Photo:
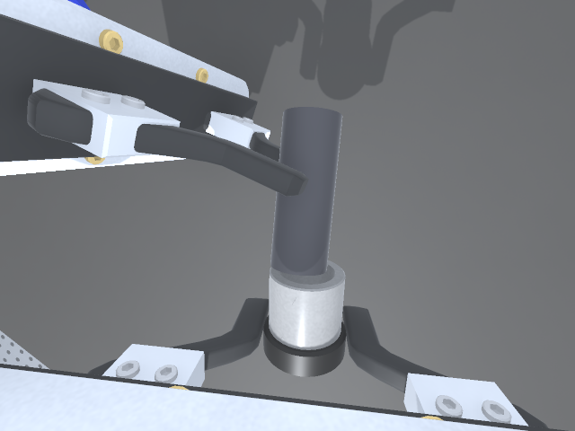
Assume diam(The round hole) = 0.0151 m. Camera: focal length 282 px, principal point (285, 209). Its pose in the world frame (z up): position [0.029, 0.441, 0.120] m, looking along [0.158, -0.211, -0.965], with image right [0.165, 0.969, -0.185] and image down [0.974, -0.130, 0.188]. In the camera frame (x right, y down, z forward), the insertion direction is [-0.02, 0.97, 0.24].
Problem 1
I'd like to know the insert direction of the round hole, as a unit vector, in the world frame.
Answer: [0.98, -0.20, -0.05]
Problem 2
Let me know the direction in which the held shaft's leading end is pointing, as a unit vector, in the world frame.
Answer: [0.97, -0.23, 0.12]
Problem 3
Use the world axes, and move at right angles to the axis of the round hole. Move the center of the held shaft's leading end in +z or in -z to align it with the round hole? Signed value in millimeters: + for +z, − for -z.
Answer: -2.2
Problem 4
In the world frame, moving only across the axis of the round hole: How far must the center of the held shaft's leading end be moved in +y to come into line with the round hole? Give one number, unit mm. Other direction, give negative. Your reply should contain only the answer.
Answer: 2.1
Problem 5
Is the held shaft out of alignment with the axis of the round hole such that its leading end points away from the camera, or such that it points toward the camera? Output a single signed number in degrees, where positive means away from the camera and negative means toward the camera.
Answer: -9
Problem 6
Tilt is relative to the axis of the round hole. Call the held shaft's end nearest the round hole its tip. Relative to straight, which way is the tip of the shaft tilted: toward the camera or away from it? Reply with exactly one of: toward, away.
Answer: toward
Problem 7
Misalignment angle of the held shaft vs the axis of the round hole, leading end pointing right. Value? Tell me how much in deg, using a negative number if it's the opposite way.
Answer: -3
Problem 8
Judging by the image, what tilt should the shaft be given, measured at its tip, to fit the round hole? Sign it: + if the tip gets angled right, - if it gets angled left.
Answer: 3°
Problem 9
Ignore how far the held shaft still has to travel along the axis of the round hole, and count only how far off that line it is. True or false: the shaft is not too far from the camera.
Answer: True
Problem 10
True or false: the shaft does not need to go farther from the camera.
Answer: False
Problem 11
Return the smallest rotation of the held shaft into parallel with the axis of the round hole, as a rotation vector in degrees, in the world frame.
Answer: [2, 9, 2]
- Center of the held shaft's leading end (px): (298, 266)
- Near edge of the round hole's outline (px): (307, 284)
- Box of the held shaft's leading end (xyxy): [270, 258, 326, 275]
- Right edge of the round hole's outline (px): (335, 272)
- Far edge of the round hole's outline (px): (307, 259)
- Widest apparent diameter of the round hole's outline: 56 px
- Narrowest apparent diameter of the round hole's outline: 25 px
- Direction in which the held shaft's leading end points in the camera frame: [-0.09, 0.99, 0.09]
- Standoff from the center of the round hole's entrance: 2.0 mm
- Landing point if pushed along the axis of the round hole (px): (298, 273)
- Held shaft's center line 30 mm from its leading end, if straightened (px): (302, 149)
